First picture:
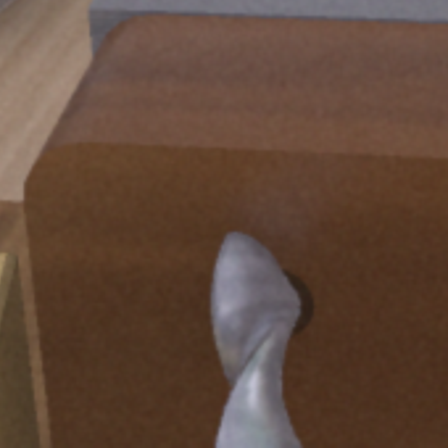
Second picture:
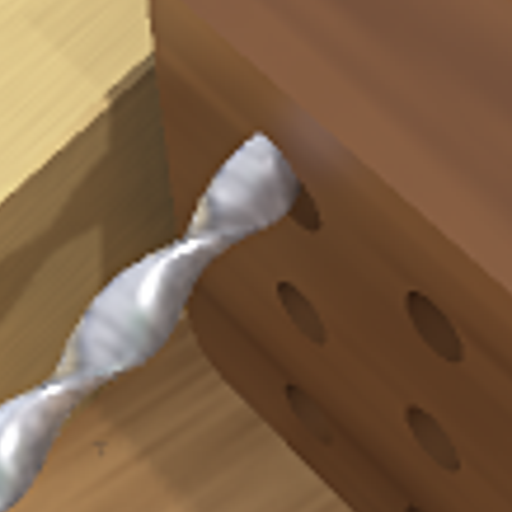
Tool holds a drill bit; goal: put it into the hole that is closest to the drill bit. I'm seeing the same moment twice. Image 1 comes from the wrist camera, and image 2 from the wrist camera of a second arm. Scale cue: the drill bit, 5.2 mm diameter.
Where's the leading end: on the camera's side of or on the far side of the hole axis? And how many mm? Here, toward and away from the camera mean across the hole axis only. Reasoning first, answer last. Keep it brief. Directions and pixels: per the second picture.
The second picture: leading end at x=278, y=163, hole at x=294, y=198
The first picture: leading end at x=253, y=261, hole at x=270, y=303
Let g be the gap along the axis, d the offset away from the second picture's camera, and s the offset downward in the second picture
s ≈ -2.5 mm
In the second picture it looks -0.4 mm out along the axis: 0.93 g + 0.36 d = -0.4
In the first picture it looks -2.1 mm out along the axis: 0.64 g + 0.73 d + 0.24 s = -2.1
Solving: g = 0.6 mm, d = -2.5 mm
=> Camera's side, 2.5 mm

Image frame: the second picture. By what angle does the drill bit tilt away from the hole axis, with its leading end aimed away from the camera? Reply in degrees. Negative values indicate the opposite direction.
5

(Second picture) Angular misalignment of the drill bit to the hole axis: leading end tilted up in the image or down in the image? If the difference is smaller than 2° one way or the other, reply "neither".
Up

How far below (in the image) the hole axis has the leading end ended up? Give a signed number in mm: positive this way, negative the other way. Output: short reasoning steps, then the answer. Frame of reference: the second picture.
Leading end at x=278, y=163, hole at x=294, y=198
Gap along the axis ≈ 0.5 mm
Pushed straight in, it lands at x=284, y=159
Its miss has a component of 37.3 px up in the image
Scale that way ≈ 15.01 px/mm
Offset = 37.3 / 15.01 = 2.5 mm
=> -2.5
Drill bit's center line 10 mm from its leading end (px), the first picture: x=260, y=382
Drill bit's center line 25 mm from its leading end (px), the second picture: x=26, y=430
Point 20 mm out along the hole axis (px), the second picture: x=56, y=366
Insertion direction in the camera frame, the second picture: [0.78, -0.50, 0.38]
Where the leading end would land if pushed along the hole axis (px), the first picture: x=255, y=255

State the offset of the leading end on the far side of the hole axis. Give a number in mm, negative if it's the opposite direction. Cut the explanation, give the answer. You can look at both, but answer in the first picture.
-3.1

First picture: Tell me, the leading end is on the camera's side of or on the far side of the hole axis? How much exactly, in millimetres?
Camera's side, 3.1 mm
